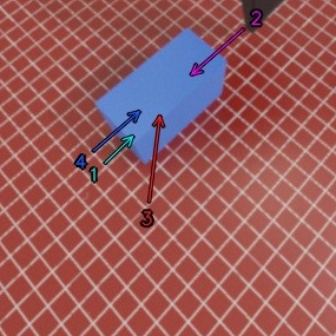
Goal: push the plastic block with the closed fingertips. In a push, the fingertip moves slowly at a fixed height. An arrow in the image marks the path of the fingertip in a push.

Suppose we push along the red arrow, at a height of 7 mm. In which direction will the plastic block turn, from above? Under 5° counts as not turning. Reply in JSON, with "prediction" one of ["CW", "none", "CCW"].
{"prediction": "CW"}
